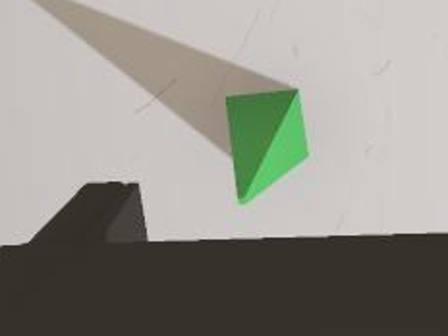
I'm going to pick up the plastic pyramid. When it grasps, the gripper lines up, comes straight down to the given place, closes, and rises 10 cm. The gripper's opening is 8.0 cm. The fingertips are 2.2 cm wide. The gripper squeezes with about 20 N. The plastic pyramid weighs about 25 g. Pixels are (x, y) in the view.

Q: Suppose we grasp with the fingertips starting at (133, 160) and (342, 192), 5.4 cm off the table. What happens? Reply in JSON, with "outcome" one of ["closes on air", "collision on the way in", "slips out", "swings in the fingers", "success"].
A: {"outcome": "success"}
